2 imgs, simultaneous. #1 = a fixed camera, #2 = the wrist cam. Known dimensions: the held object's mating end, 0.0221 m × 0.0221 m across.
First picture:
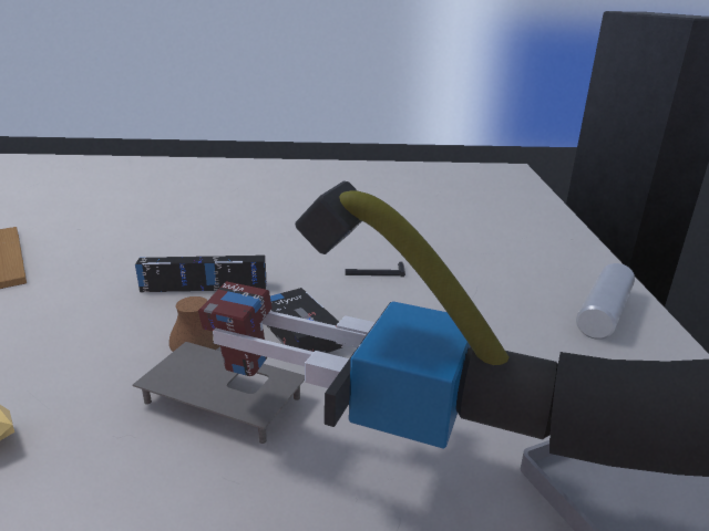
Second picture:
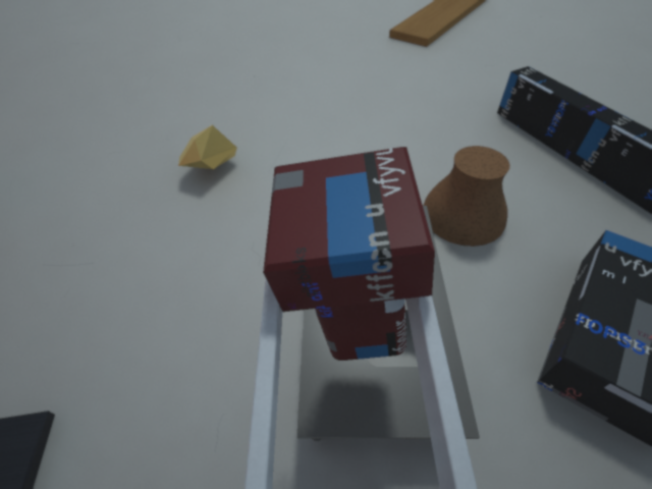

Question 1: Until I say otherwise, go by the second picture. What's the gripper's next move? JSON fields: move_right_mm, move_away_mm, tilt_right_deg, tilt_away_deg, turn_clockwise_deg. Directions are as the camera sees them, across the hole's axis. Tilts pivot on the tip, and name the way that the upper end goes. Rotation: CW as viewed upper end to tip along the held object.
{"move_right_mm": 11.0, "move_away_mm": 13.1, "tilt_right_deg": 8, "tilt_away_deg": 2, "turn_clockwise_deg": 2}
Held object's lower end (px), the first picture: (246, 361)
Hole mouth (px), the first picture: (248, 381)
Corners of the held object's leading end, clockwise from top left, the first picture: (240, 347), (269, 354), (253, 377), (223, 369)
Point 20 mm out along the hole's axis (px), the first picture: (246, 357)
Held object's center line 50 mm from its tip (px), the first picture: (234, 300)
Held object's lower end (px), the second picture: (365, 323)
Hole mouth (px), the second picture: (397, 336)
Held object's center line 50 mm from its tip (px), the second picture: (342, 205)
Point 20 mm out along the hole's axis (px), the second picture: (403, 309)
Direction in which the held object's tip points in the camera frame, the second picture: [0.17, 0.64, 0.75]
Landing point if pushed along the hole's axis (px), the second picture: (361, 362)
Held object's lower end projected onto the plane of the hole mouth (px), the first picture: (249, 396)
